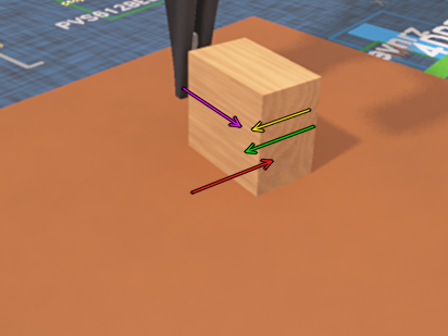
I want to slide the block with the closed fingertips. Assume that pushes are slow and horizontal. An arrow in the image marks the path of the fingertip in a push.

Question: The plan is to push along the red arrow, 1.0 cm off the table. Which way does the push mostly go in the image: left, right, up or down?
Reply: right

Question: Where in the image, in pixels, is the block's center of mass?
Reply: [250, 113]

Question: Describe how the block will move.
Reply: It slides, and turns counterclockwise by about 35° (seen from above).
